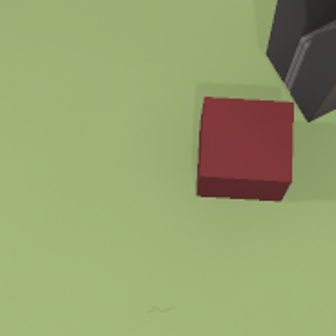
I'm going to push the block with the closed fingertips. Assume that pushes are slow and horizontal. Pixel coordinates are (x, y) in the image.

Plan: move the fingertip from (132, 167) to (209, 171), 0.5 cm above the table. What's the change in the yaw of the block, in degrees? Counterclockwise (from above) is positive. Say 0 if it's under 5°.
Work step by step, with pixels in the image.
In the image, it goes mostly right.
The center of mass is at (243, 150). Projected to the push's height, it's at (242, 155).
The push's line passes below the center of mass.
Pushing right, below the center of mass, turns it counterclockwise.
Answer: 32
